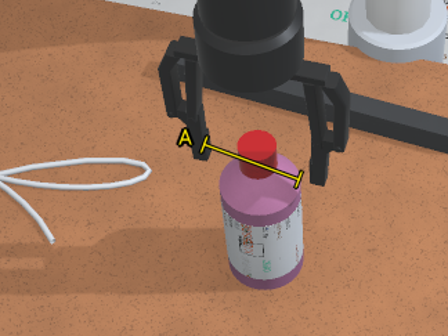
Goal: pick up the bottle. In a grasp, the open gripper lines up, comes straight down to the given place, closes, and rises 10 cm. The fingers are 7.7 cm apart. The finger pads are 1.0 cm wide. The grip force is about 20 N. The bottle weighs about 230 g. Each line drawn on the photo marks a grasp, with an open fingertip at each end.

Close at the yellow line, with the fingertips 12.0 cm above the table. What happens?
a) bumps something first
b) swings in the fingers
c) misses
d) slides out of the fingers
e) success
e
